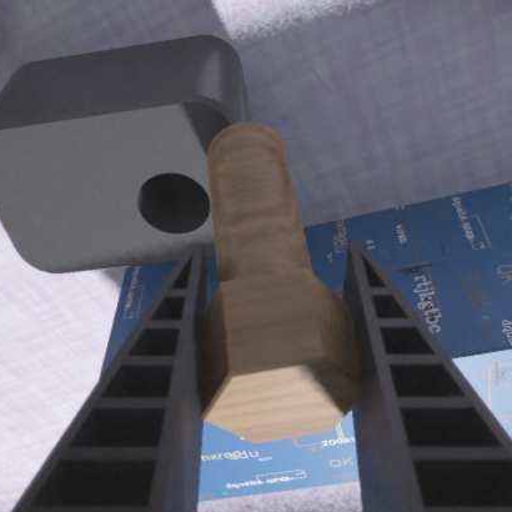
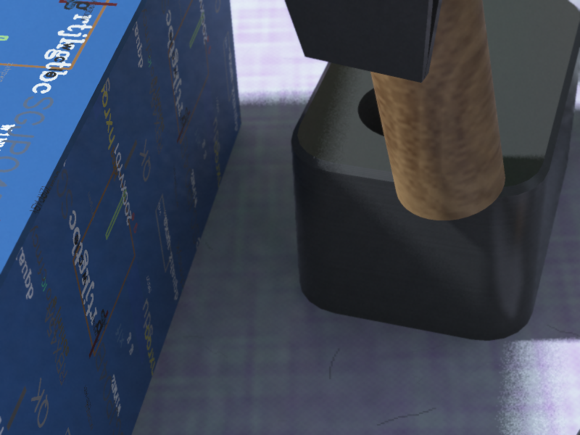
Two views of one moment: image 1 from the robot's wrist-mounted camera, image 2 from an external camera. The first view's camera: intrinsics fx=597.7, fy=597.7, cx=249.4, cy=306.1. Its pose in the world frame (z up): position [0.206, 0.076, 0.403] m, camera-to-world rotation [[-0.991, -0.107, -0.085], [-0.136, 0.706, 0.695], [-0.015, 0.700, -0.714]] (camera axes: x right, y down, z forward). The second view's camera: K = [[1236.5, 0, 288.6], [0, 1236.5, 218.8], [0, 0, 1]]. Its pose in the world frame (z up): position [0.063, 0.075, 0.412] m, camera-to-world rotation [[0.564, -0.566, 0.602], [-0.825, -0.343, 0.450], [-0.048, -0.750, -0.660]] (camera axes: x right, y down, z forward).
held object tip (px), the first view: (246, 155)
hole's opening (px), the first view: (173, 204)
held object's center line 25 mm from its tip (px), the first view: (258, 236)
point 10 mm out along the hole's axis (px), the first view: (169, 230)
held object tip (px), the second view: (450, 181)
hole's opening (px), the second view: (408, 109)
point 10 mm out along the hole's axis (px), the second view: (409, 61)
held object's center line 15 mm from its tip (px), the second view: (437, 109)
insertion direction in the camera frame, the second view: [0.05, 0.75, 0.66]
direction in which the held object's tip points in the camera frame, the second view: [0.21, 0.70, 0.68]
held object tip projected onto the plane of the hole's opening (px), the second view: (449, 189)
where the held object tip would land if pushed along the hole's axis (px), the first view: (246, 152)

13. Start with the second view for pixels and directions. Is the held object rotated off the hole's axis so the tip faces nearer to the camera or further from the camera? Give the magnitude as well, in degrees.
4° further

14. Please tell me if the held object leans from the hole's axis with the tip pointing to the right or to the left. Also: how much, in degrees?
9° right

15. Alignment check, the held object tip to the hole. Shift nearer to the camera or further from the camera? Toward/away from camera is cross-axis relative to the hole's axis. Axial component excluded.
further

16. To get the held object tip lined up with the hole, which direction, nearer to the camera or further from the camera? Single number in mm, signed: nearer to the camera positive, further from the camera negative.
-21.3
